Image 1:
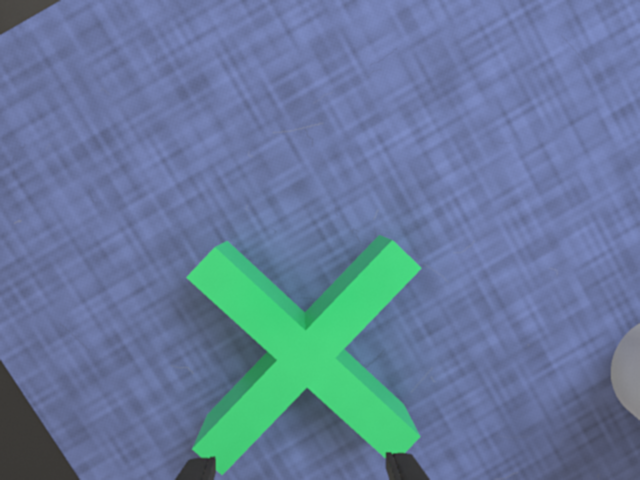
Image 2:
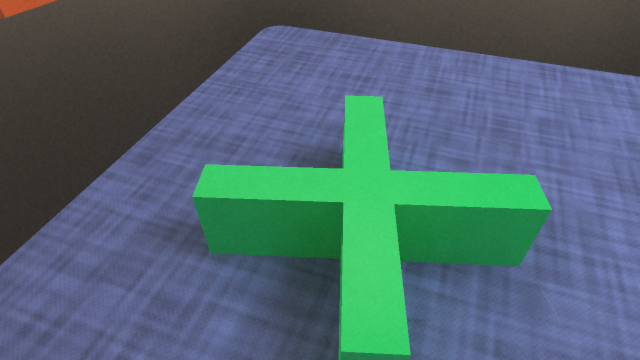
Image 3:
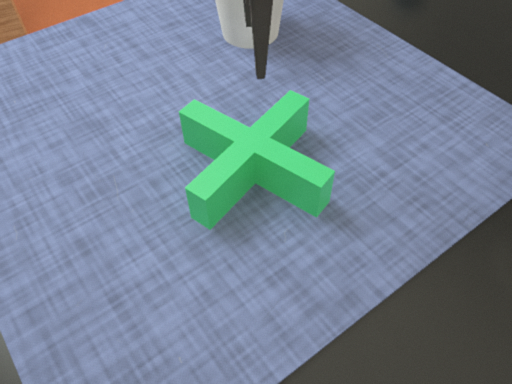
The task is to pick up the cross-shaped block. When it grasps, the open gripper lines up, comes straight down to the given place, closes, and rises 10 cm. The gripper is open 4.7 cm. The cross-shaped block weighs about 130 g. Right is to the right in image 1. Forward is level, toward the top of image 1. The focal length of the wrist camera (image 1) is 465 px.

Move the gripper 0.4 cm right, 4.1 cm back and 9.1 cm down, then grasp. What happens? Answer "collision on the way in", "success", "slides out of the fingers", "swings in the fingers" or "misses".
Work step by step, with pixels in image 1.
Open fingertips: (261, 439) and (358, 437)
Their height above the table: 2.1 cm
Way in: a finger hits the cross-shaped block at (375, 447).
Answer: collision on the way in

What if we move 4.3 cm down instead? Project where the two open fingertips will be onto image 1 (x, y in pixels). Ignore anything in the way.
(237, 398) and (364, 396)

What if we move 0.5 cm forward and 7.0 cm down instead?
(245, 361) and (355, 360)

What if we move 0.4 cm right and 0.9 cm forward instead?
(230, 433) and (400, 429)

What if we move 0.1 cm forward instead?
(216, 460) and (385, 456)

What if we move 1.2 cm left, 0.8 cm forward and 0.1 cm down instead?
(170, 436) and (341, 432)

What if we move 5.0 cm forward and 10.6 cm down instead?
(253, 247) and (347, 246)
